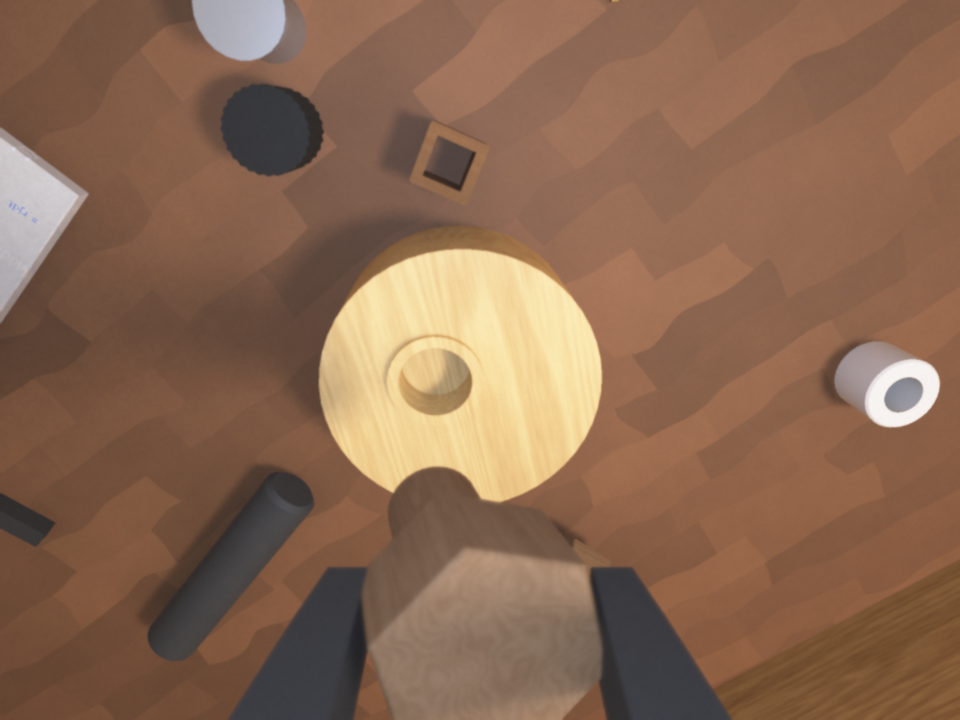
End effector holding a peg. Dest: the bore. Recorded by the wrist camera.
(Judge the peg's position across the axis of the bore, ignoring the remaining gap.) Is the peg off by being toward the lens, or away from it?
Away from the lens, 6.4 mm.
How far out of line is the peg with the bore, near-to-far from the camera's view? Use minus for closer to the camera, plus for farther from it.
+6.4 mm
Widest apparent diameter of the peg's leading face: 74 px
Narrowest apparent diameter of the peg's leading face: 65 px
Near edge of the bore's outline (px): (436, 348)
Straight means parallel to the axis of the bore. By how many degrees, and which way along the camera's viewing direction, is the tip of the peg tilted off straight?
10° away from the camera
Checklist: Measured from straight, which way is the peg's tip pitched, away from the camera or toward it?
The tip is pitched 10° away from the camera.
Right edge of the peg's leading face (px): (467, 503)
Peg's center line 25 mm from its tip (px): (456, 563)
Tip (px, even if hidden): (432, 506)
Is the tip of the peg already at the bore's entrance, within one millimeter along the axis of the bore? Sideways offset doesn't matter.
No
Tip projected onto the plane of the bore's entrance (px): (435, 401)
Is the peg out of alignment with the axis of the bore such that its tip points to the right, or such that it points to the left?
Left
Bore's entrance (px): (435, 382)
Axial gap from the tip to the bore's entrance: 53.3 mm
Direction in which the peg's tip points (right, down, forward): [-0.25, -0.20, 0.95]
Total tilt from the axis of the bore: 15°
